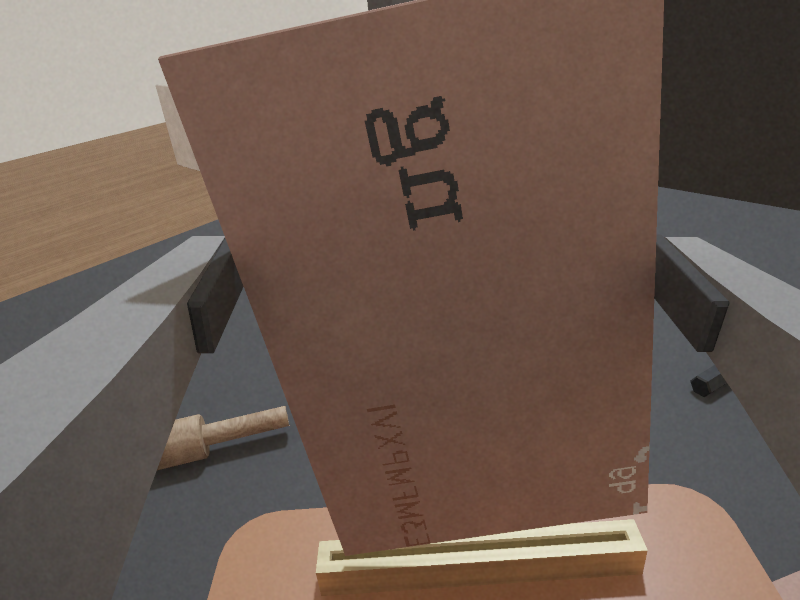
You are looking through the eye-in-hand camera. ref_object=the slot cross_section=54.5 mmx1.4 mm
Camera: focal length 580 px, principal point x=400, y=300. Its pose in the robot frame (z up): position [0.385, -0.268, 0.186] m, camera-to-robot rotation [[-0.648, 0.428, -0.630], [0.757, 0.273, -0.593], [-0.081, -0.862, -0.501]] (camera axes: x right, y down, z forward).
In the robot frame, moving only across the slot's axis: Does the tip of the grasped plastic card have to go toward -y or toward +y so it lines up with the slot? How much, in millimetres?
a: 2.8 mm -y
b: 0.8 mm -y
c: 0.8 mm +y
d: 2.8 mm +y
a

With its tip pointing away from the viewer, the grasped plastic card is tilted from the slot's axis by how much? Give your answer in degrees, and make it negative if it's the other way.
+1

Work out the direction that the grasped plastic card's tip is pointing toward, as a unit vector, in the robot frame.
[-0.07, 0.08, -0.99]

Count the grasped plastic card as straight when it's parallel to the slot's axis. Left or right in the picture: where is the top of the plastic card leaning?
Left

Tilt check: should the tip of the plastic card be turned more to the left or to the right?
left

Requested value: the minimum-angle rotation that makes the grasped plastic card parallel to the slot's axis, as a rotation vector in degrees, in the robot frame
[-5, -4, 0]

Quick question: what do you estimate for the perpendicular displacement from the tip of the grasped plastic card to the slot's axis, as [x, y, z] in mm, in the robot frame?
[0.6, -2.8, 0.0]

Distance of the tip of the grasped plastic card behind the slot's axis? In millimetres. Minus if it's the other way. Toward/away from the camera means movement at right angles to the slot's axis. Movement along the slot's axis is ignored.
-1.0

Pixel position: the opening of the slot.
x=478, y=545

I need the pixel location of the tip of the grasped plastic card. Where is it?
x=492, y=533

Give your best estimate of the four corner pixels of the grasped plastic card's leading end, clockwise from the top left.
x=353, y=551, x=637, y=510, x=639, y=514, x=352, y=555

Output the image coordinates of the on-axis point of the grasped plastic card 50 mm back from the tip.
x=452, y=295

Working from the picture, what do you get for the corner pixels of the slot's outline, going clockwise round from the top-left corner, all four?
x=336, y=552, x=619, y=532, x=622, y=539, x=336, y=558

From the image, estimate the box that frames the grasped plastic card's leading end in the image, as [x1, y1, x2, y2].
[352, 510, 639, 555]

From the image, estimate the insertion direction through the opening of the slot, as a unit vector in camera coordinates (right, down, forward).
[0.08, 0.86, 0.50]

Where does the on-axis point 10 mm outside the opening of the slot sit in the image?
x=477, y=508

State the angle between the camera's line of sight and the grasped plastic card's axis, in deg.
37 degrees

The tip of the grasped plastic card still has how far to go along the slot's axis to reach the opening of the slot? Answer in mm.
5.0 mm

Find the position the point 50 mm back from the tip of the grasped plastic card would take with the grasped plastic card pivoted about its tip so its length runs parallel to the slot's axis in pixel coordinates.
x=492, y=289

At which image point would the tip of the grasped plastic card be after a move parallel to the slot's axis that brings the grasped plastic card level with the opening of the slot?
x=492, y=551

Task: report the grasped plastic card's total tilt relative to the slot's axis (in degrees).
6 degrees
